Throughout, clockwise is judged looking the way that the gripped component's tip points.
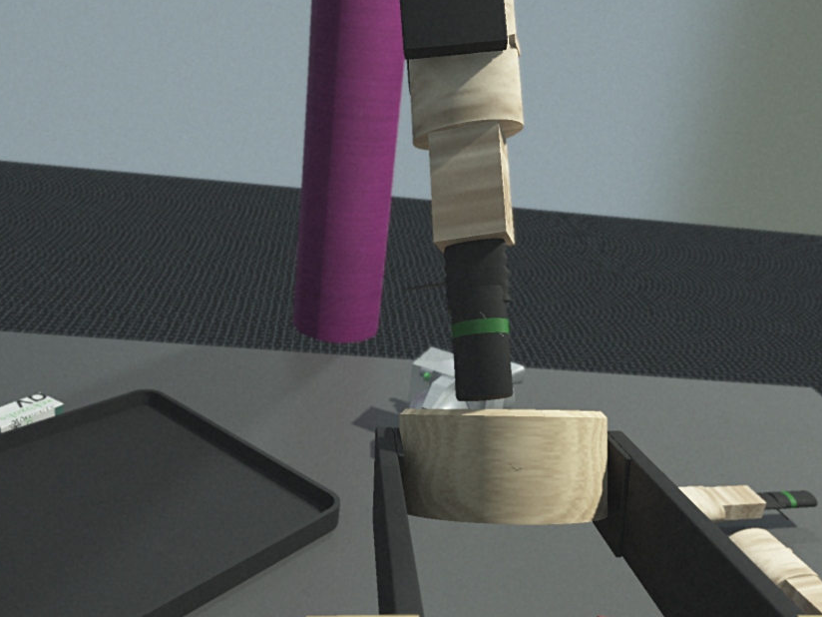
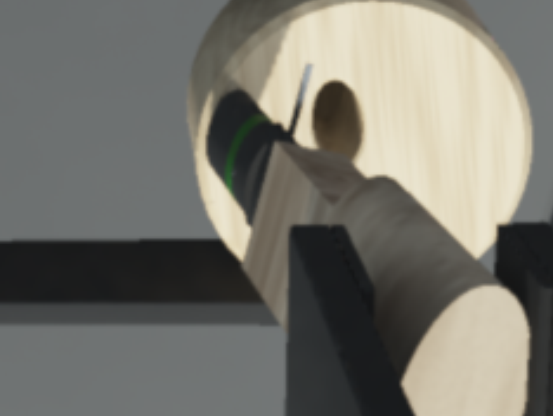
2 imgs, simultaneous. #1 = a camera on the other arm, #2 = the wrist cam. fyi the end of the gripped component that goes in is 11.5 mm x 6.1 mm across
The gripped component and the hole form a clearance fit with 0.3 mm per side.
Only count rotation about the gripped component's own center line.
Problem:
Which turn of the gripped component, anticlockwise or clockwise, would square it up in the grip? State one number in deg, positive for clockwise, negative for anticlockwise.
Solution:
-14
